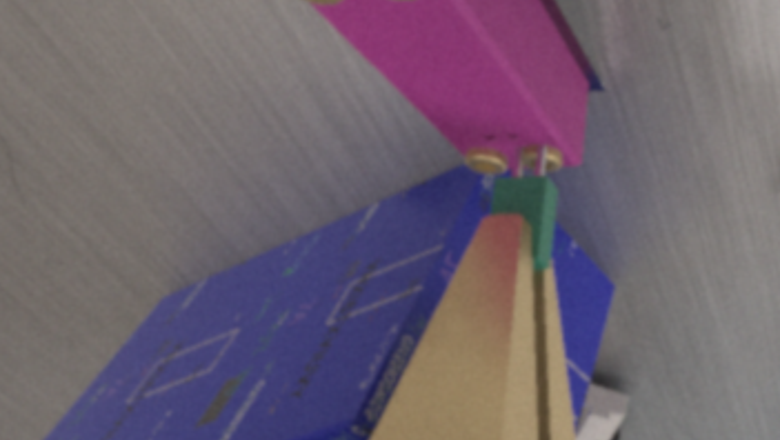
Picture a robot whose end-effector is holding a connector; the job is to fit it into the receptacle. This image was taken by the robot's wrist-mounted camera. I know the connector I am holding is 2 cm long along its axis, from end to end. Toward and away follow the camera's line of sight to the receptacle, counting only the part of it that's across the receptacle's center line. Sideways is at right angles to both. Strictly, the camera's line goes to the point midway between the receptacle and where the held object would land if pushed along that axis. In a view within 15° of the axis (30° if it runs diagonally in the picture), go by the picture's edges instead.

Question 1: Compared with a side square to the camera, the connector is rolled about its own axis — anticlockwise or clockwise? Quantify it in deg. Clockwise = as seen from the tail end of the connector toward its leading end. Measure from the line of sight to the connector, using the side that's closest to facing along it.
Hard to tell from this view: somewhere between 17° anticlockwise and 51° anticlockwise. I'd look again from closer, or from another side.

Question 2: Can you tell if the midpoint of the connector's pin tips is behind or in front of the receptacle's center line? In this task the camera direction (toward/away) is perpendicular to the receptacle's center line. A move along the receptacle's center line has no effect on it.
In front

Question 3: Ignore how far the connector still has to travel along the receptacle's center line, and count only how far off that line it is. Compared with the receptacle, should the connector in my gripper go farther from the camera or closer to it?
It should go farther from the camera.

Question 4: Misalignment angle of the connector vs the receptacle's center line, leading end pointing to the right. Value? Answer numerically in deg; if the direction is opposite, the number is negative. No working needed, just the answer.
0

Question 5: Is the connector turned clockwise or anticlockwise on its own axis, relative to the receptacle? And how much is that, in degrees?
Can't tell exactly from this view: somewhere between 29° clockwise and 4° anticlockwise. A closer look or another angle would help.

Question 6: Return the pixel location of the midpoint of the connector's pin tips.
(531, 147)

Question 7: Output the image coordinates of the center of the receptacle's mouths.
(501, 137)

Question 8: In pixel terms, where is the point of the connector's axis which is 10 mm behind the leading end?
(524, 205)

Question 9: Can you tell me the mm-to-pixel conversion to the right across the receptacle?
6.9

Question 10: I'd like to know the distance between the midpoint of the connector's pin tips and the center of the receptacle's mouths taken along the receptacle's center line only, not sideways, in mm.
2.1

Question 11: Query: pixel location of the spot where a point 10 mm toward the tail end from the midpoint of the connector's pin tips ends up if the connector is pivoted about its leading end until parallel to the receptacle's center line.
(524, 205)

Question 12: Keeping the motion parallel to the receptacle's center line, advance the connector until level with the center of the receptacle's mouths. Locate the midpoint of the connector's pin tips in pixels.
(532, 136)
